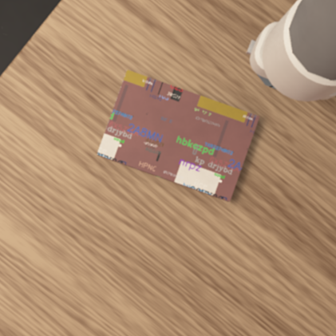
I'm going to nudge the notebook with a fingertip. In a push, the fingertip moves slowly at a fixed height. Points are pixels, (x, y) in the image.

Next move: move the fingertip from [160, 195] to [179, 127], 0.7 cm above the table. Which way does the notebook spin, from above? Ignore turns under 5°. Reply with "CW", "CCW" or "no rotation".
no rotation
